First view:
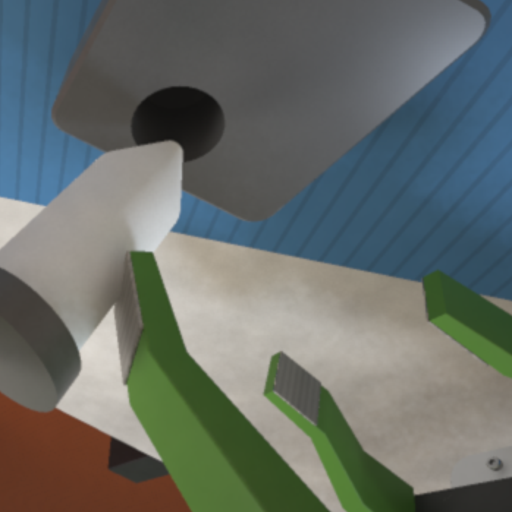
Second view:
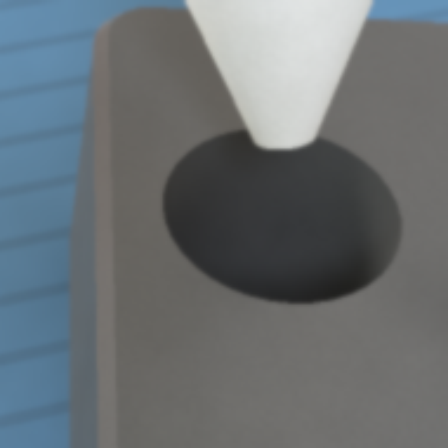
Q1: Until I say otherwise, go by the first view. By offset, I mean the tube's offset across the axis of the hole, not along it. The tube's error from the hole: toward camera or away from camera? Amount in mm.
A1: Away from camera, 1.5 mm.
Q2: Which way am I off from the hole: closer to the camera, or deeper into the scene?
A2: Deeper into the scene.
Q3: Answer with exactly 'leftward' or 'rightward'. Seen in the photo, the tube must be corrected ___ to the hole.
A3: rightward
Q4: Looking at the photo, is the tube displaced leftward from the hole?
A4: Yes
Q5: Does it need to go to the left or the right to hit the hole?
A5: right
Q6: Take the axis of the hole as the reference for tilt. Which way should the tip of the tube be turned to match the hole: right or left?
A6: Left
